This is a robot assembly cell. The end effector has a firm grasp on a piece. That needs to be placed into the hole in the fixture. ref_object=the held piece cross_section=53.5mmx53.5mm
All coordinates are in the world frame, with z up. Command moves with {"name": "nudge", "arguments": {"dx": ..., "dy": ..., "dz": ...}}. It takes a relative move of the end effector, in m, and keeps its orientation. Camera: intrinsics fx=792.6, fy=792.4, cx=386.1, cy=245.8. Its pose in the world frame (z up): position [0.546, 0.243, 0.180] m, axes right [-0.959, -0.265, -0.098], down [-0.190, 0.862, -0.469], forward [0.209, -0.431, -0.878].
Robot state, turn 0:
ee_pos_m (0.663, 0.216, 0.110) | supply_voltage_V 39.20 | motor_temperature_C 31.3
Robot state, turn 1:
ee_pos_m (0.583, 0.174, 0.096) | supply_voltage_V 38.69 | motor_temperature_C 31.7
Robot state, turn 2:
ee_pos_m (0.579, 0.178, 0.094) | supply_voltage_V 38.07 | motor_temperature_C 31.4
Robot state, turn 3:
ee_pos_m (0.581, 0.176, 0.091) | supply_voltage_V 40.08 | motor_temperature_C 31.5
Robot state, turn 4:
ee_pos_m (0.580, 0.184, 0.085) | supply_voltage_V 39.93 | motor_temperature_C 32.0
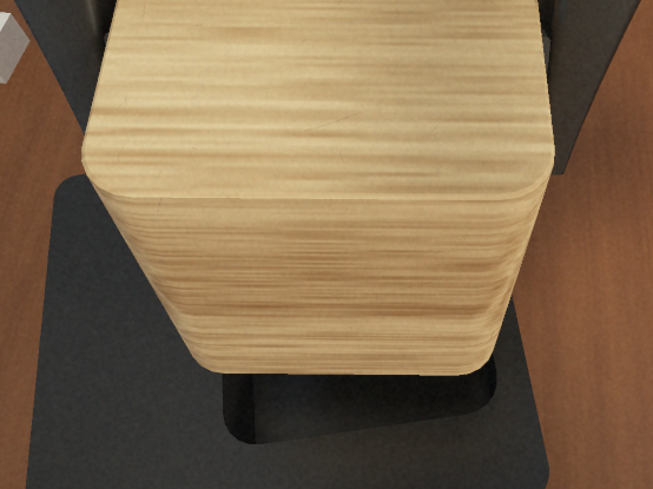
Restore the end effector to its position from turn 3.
{"name": "nudge", "arguments": {"dx": 0.001, "dy": -0.008, "dz": 0.006}}
